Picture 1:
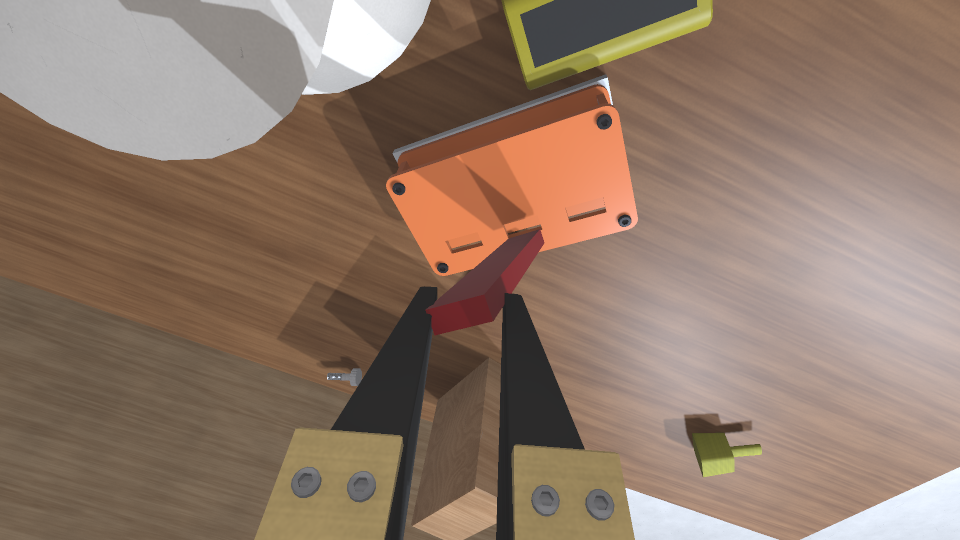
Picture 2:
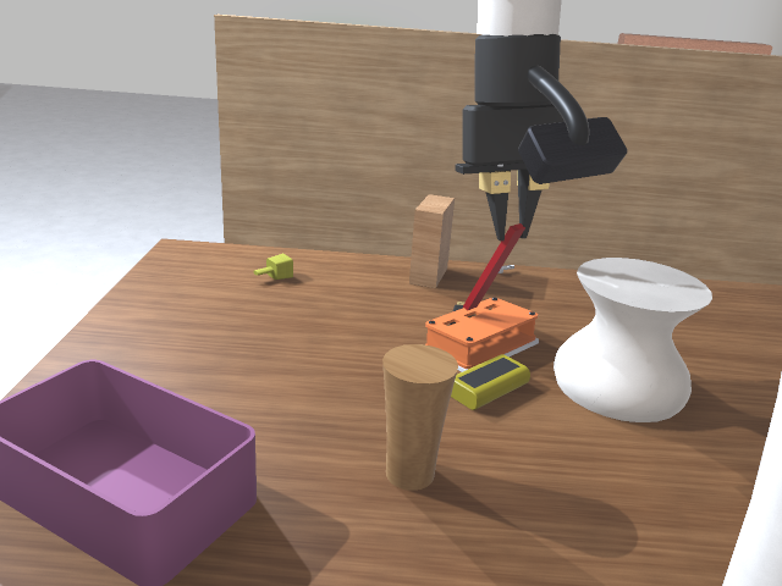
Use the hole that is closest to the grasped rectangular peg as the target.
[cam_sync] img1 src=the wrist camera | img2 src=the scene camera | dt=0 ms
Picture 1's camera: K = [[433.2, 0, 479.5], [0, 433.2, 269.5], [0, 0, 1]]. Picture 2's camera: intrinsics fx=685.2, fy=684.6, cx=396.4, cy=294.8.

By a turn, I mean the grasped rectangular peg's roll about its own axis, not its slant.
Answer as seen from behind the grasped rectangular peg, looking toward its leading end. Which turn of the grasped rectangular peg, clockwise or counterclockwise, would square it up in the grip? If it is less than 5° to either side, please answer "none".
clockwise

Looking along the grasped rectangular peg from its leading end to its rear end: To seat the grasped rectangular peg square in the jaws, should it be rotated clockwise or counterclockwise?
counterclockwise

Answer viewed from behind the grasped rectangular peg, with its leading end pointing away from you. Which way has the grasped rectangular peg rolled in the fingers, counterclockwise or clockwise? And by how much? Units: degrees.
counterclockwise, 24.2°
